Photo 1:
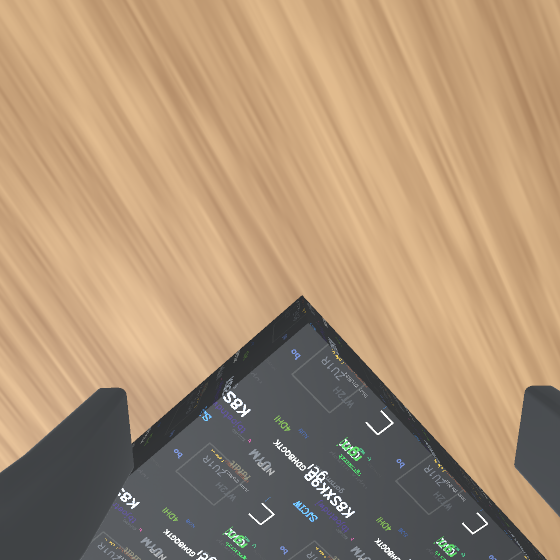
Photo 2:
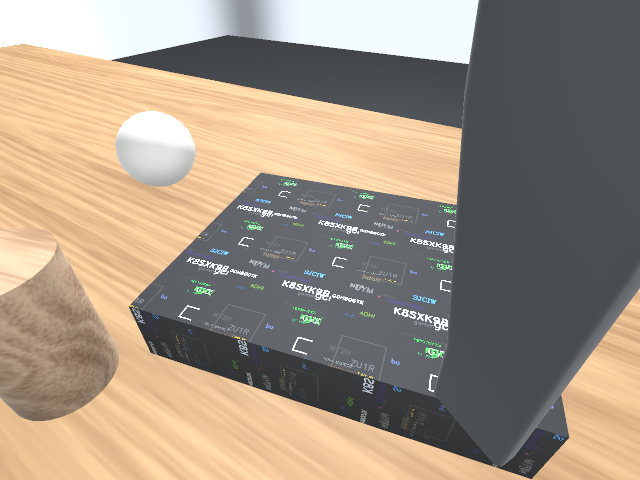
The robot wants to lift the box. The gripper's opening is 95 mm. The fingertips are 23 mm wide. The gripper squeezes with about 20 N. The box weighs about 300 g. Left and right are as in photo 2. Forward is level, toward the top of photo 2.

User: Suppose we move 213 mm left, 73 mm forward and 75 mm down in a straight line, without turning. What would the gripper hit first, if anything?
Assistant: The box
